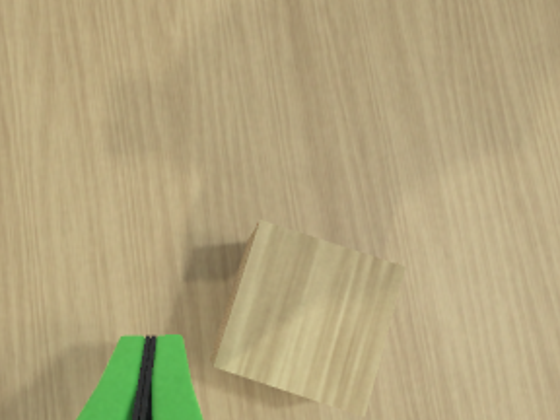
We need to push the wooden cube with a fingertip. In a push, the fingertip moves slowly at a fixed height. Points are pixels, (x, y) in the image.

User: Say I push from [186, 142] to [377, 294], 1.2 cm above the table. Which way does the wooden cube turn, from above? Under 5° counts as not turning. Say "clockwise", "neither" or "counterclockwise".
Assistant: clockwise
